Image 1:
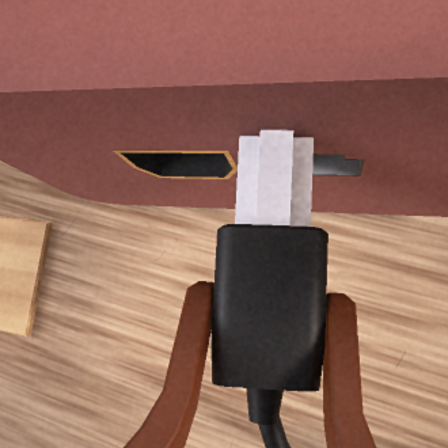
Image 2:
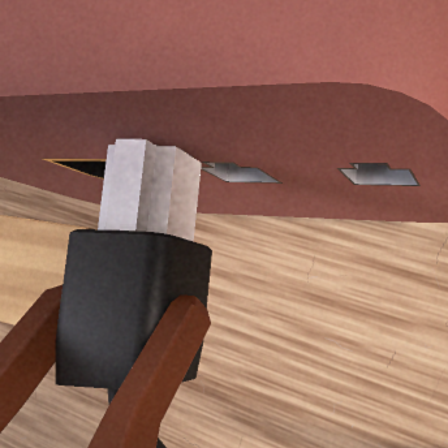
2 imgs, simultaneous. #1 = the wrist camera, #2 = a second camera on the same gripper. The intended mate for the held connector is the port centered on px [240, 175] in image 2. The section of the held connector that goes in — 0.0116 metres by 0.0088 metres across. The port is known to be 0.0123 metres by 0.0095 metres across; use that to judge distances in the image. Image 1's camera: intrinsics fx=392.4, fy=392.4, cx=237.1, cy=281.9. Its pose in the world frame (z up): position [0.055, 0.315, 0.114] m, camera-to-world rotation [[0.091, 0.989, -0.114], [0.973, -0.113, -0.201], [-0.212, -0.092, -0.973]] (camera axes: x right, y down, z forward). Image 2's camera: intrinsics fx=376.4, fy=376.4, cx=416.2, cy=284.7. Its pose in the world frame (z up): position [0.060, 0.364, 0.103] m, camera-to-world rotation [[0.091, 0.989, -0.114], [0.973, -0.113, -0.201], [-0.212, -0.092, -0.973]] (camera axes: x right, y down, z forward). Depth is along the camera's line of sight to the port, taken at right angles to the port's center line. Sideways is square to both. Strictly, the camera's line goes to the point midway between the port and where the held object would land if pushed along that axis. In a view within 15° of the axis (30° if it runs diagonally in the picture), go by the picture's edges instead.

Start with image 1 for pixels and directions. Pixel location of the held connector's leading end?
(275, 144)
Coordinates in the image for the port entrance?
(325, 167)
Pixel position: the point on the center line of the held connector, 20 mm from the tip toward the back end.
(270, 265)
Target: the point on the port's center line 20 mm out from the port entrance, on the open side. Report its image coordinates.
(317, 273)
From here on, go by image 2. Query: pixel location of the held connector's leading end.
(157, 153)
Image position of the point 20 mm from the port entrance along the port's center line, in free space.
(226, 276)
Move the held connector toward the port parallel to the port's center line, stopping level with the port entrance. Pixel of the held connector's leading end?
(157, 150)
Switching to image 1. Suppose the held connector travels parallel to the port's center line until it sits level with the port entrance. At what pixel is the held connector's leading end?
(275, 142)
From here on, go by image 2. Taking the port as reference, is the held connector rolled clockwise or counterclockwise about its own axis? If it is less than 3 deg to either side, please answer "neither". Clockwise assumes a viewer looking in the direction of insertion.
clockwise
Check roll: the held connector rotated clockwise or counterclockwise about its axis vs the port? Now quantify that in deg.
9 deg clockwise
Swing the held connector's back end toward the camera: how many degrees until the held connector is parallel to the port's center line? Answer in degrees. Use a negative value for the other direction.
-2
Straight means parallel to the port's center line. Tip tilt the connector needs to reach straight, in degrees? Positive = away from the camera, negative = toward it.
-2°
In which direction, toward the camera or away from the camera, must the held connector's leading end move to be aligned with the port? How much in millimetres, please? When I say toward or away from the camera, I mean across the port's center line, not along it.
2.0 mm away
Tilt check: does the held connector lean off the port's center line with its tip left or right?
left
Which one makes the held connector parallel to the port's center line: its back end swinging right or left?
left
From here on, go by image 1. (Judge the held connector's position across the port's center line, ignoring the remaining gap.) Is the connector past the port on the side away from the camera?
No
